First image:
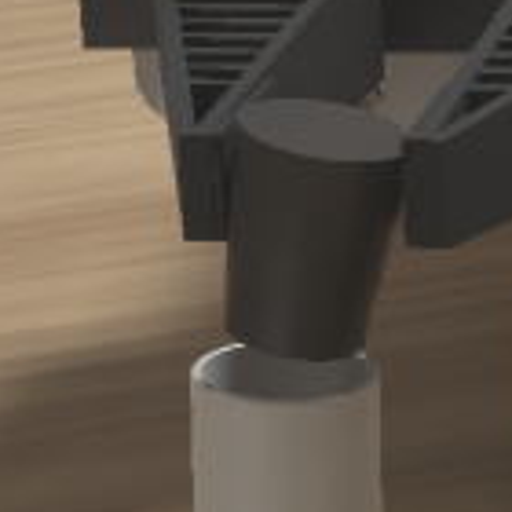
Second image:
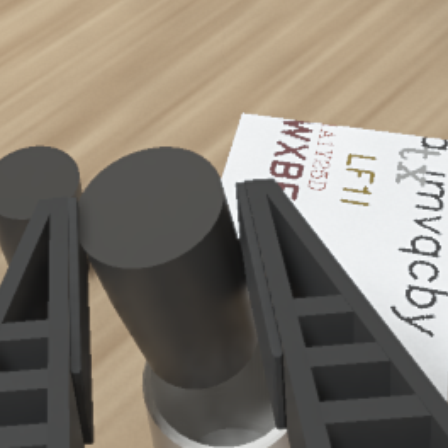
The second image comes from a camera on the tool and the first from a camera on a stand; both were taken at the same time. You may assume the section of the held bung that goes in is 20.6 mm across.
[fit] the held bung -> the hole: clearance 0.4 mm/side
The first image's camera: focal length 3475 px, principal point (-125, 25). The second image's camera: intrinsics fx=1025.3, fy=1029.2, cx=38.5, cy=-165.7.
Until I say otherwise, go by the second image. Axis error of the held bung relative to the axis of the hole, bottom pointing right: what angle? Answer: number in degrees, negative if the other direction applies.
10

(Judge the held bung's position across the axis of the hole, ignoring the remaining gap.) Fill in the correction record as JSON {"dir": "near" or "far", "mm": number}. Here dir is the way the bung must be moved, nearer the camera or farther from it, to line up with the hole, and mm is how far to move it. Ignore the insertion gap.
{"dir": "near", "mm": 3.0}

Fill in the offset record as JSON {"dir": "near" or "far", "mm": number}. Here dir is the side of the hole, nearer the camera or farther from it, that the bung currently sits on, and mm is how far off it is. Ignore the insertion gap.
{"dir": "far", "mm": 3.0}

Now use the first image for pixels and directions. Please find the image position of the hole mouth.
(284, 369)

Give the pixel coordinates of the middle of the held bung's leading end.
(294, 331)

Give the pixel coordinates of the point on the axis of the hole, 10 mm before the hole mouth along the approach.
(283, 295)

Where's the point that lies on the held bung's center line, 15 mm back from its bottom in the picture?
(311, 221)

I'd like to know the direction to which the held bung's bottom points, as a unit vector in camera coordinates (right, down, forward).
[-0.10, 0.94, 0.31]

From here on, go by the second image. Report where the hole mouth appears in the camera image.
(220, 378)

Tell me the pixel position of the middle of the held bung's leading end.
(200, 334)

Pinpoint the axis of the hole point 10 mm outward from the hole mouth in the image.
(214, 332)

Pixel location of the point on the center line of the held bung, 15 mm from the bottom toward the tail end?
(172, 264)

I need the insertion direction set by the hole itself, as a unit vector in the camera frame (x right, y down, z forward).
[0.17, 0.89, 0.42]

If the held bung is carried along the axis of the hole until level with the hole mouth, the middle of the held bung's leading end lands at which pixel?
(204, 362)

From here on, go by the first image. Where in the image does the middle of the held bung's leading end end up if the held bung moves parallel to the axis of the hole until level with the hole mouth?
(294, 379)

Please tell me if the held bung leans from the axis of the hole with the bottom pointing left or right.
Left
